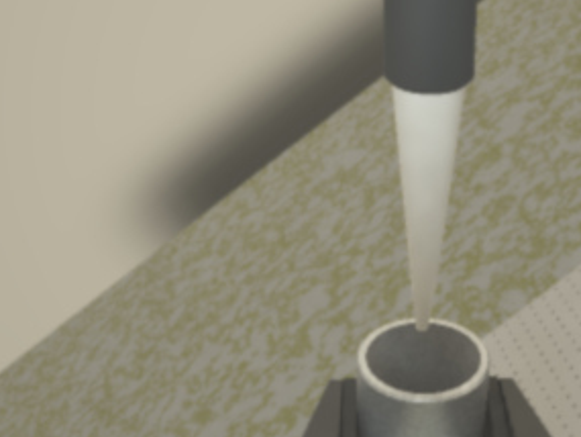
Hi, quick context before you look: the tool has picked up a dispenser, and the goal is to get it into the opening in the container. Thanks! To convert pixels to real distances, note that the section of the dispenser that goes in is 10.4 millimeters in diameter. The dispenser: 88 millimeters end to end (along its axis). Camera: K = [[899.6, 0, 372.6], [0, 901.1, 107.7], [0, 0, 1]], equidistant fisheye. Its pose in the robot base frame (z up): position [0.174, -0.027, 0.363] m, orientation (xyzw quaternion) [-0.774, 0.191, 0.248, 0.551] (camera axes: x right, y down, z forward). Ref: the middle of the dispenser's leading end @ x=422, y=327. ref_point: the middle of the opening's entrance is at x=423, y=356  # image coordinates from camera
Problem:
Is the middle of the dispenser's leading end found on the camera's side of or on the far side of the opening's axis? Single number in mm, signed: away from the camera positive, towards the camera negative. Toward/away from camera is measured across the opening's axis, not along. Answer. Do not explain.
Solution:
7.0
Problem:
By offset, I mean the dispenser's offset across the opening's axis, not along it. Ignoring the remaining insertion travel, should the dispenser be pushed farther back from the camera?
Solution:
No.
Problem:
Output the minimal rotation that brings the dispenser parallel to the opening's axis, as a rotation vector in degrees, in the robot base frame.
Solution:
[0, 0, 0]
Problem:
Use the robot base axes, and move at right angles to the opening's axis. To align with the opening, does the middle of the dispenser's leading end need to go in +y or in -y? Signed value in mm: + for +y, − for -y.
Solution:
-7.0
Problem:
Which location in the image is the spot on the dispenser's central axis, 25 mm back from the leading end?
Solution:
x=426, y=191
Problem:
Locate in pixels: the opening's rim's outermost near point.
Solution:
x=422, y=394
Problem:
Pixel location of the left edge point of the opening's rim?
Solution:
x=365, y=354
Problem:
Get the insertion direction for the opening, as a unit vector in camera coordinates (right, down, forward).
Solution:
[0.00, 0.92, 0.39]
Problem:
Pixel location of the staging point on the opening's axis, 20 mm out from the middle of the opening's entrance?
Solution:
x=426, y=248
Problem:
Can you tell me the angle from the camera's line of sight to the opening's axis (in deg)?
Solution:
51
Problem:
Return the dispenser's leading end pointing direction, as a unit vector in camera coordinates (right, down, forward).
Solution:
[0.00, 0.92, 0.39]
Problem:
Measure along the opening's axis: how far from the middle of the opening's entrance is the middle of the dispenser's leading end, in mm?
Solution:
0.5 mm
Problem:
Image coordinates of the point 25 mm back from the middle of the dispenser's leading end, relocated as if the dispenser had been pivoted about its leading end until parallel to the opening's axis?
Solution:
x=426, y=191
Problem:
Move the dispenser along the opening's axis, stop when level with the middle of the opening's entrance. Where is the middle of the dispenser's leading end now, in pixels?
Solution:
x=422, y=329
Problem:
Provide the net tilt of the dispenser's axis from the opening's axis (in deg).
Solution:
0
